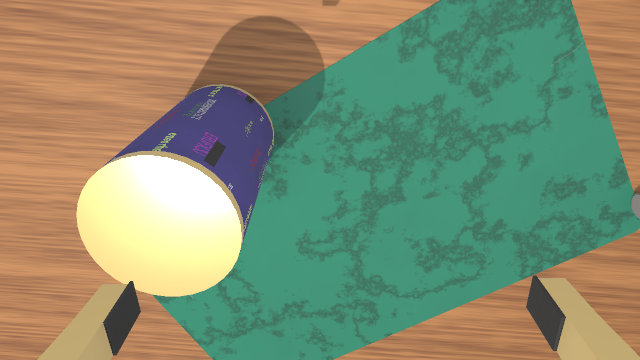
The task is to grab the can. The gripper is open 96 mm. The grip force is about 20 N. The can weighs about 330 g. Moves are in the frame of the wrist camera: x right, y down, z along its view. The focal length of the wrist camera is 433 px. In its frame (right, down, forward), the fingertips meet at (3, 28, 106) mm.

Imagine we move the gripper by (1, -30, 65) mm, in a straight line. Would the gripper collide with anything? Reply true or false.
true

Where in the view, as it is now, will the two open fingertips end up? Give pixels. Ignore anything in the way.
(208, 177) and (451, 172)

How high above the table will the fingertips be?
115 mm
